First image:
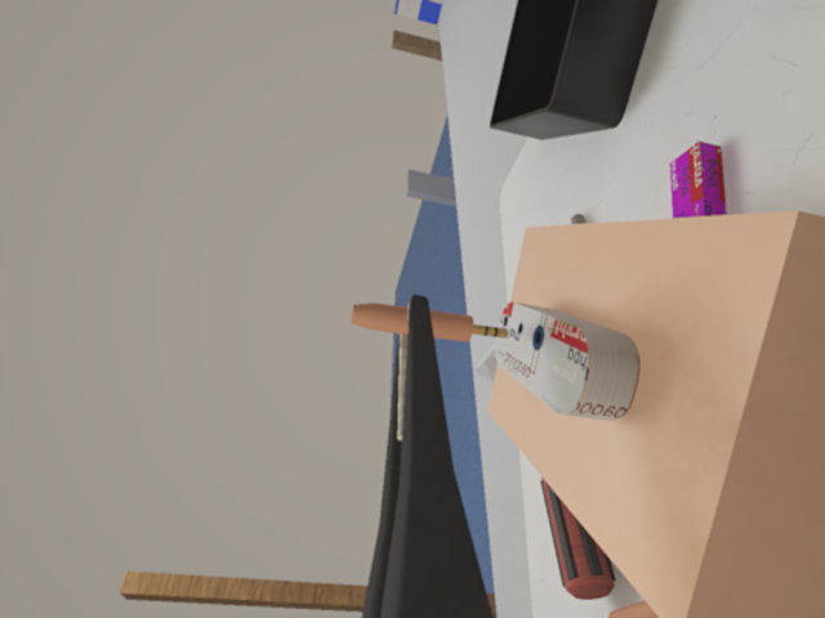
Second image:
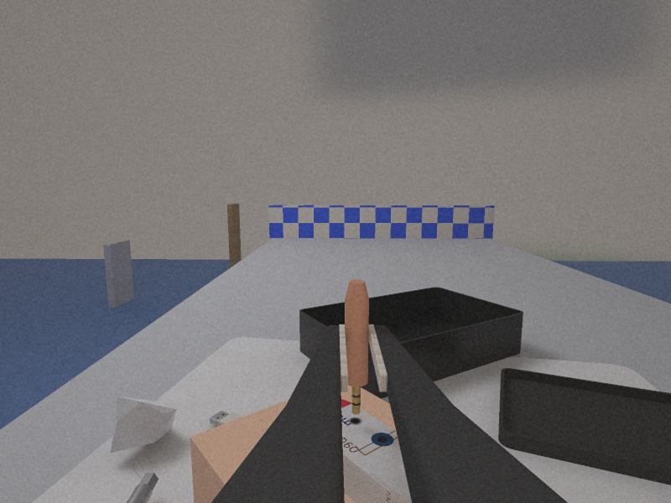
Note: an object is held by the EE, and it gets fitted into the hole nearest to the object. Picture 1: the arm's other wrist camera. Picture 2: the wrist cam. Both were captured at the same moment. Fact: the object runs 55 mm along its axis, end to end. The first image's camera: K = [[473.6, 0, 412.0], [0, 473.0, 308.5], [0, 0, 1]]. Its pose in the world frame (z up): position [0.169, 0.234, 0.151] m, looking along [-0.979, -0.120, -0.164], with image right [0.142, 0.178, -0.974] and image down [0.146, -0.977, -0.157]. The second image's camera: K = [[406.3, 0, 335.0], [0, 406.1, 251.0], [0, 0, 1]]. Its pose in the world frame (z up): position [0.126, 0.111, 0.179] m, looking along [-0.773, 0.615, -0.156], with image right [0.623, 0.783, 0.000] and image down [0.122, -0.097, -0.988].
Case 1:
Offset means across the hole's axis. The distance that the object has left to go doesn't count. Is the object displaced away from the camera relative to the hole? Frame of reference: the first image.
No
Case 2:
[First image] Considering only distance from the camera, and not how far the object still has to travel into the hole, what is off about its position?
It is too close to the camera
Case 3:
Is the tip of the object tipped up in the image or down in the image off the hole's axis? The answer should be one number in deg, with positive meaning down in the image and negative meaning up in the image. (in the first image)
-1.6
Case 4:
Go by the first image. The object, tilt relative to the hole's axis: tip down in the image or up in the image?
Up
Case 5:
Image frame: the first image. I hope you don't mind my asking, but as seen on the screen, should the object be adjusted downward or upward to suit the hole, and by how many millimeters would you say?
Upward, 2.4 mm
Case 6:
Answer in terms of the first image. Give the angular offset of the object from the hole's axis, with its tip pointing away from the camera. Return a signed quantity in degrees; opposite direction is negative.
1.4
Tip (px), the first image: (507, 333)
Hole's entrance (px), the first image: (520, 328)
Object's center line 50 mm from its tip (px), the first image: (365, 315)
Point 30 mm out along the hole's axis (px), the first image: (439, 315)
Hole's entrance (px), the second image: (355, 421)
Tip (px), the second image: (356, 412)
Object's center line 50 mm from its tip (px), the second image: (357, 293)
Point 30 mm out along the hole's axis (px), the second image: (355, 352)
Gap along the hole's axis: 5.7 mm
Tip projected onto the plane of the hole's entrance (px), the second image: (355, 425)
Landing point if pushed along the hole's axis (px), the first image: (522, 335)
